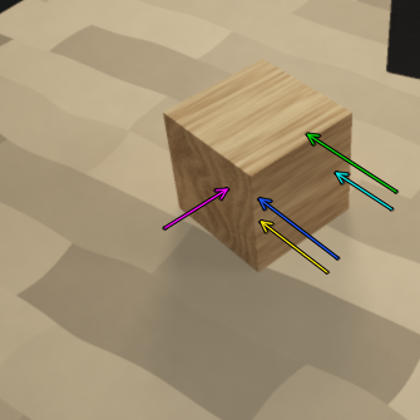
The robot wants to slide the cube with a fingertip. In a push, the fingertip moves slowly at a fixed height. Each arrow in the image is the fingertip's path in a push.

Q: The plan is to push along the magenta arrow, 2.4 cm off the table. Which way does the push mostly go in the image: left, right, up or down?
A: right

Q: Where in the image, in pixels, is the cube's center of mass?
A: [260, 163]

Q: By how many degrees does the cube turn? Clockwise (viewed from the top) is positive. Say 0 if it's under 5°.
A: 0
